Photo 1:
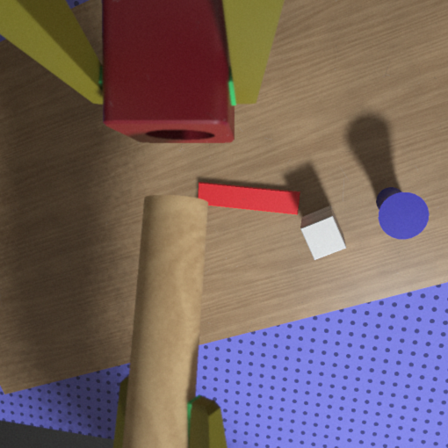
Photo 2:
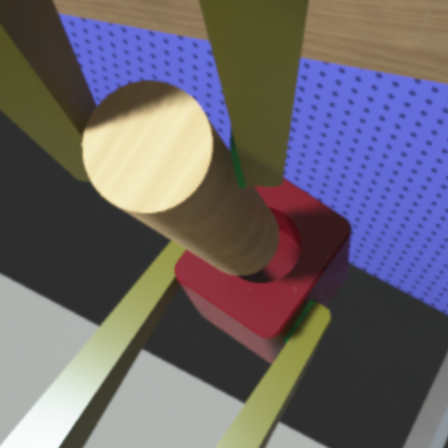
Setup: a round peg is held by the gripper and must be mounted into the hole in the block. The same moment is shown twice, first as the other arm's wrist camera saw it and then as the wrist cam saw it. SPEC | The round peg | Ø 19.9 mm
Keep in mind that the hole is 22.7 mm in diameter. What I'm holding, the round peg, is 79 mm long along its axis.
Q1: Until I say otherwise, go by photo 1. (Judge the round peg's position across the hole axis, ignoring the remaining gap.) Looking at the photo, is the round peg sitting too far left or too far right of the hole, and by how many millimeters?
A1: Too far left, 1 mm
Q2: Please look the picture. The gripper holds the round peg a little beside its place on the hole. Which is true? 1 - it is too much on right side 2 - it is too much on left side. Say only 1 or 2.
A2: 2
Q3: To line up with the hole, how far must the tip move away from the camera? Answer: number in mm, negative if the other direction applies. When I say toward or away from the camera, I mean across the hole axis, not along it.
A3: 6
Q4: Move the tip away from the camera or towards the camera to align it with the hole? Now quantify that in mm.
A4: away, 6 mm
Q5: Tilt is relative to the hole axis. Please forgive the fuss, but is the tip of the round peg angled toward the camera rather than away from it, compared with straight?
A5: No
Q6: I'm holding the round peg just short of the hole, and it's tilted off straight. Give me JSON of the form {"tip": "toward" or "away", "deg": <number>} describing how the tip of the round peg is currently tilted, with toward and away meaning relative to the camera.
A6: {"tip": "away", "deg": 10}
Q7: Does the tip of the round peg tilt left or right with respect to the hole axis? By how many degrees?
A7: right, 4°
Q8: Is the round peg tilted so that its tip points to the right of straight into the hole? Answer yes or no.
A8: yes
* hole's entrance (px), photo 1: (180, 135)
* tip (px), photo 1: (176, 200)
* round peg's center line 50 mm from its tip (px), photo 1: (164, 365)
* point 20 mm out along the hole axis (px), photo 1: (180, 195)
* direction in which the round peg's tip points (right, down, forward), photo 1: [0.05, -0.99, 0.15]
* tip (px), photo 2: (240, 236)
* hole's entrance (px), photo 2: (261, 244)
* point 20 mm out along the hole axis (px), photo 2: (254, 218)
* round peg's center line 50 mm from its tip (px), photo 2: (193, 191)
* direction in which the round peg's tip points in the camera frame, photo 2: [0.09, 0.00, 1.00]
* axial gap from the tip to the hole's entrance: 22 mm
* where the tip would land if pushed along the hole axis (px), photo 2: (249, 262)
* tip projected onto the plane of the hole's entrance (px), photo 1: (176, 132)
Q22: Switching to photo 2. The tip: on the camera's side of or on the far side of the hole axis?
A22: camera's side
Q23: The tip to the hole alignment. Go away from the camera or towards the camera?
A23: away
